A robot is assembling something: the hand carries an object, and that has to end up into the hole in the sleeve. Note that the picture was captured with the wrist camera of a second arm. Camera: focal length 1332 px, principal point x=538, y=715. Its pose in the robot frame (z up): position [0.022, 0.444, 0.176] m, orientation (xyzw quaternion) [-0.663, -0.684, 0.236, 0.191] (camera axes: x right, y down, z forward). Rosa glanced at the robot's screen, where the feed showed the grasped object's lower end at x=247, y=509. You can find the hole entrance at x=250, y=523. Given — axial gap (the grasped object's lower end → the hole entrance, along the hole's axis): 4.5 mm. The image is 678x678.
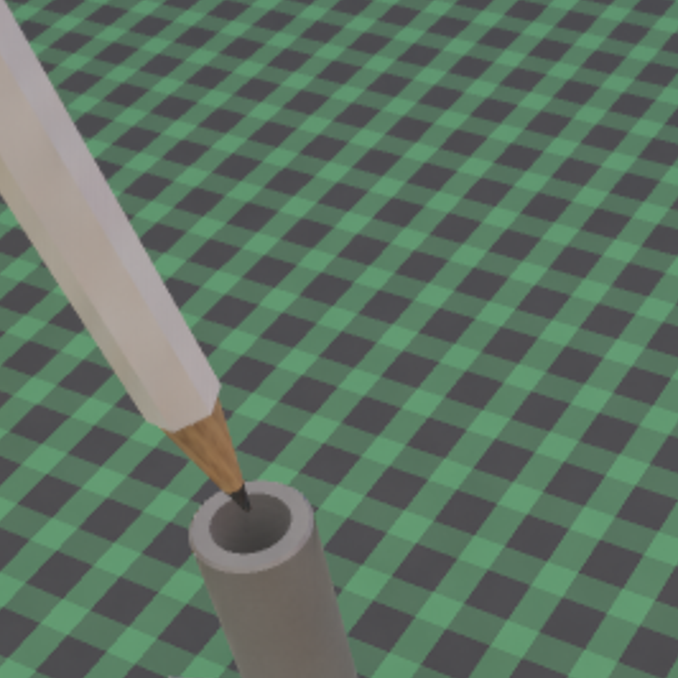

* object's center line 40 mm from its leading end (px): x=26, y=141
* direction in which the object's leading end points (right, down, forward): [0.23, 0.55, 0.80]
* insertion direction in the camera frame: [0.05, 0.58, 0.82]
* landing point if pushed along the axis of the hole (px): x=257, y=540

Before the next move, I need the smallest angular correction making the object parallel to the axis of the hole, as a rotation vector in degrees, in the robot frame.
[-10, -1, 0]

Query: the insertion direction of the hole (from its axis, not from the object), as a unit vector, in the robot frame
[0.00, 0.00, -1.00]

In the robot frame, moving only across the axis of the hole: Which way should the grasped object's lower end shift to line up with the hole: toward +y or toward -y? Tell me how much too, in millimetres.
-y, 1.2 mm

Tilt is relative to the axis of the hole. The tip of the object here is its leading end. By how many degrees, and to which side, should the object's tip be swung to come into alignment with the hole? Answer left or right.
10 degrees, left

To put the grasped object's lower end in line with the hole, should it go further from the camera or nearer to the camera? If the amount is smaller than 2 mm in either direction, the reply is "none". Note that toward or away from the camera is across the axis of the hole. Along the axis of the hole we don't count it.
further

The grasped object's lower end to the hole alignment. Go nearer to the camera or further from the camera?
further

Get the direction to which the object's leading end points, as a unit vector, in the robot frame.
[-0.02, 0.18, -0.98]

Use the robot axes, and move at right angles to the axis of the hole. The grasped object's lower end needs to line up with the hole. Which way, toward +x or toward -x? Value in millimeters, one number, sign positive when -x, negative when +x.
2.4
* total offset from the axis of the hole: 2.7 mm
